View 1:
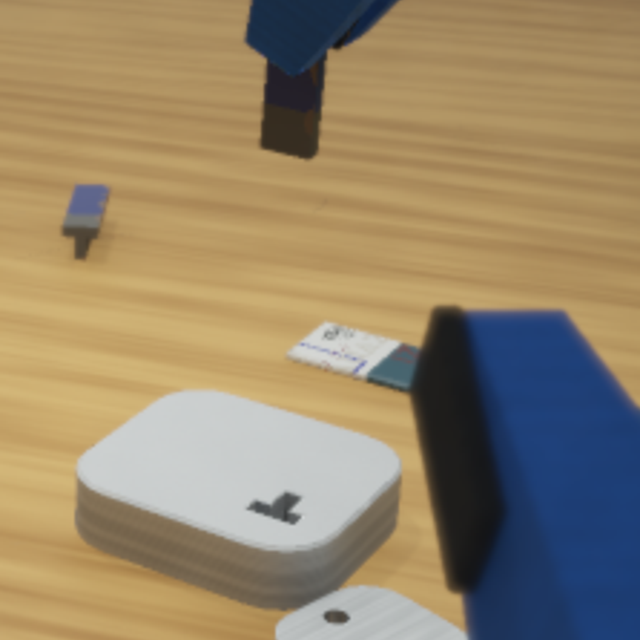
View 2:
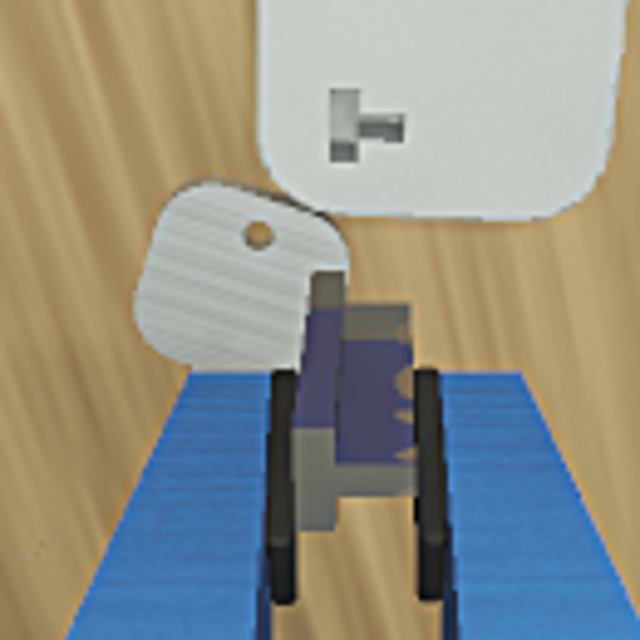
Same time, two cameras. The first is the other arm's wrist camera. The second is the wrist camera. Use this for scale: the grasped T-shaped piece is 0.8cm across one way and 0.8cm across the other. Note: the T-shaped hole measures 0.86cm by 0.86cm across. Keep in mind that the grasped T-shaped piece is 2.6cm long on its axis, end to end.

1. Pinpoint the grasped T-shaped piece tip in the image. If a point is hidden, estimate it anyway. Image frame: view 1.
[296, 145]
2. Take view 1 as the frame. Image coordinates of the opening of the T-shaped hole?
[282, 504]
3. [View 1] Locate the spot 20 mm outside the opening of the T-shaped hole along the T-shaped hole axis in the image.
[290, 393]
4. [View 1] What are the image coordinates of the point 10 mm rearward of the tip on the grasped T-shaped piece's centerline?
[302, 81]
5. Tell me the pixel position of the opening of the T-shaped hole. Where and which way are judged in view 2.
[366, 128]
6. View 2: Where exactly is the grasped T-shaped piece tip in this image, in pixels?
[362, 316]
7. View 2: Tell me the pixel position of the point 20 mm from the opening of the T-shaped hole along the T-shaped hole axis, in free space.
[368, 179]
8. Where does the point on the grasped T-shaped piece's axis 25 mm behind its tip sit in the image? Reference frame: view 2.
[354, 472]
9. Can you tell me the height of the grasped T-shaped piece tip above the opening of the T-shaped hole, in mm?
60.5 mm
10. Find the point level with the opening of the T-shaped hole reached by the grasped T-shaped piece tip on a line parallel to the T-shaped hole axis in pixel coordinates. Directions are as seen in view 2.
[358, 117]
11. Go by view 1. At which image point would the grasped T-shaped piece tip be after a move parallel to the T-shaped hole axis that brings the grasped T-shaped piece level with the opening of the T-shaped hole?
[272, 504]
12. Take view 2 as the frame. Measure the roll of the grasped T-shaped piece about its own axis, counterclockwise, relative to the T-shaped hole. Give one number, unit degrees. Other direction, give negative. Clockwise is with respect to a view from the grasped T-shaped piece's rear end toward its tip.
2
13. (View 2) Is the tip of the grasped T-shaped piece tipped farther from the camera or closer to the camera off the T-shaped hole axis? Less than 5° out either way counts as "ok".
ok
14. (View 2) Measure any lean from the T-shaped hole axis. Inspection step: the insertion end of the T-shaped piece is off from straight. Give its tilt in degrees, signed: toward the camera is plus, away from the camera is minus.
2°
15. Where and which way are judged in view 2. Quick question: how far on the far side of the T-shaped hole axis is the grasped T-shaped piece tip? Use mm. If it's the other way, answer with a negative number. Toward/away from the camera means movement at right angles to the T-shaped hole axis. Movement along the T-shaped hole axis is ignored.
-1.3
